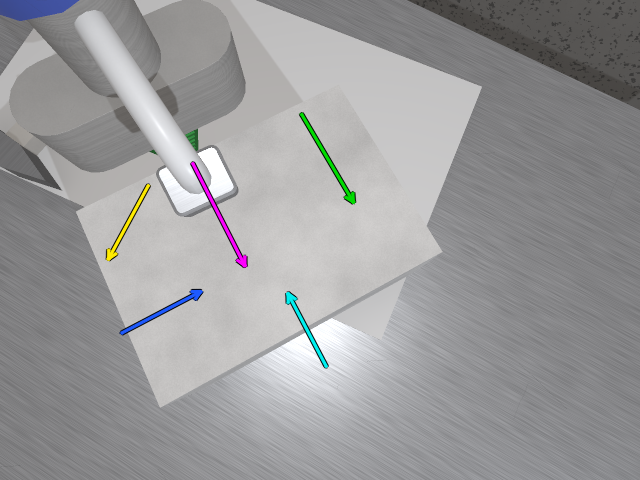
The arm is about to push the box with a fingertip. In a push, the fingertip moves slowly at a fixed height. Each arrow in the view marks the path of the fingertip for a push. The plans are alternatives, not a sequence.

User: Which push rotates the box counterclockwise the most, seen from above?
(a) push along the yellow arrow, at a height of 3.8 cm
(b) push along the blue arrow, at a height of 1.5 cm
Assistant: (a)
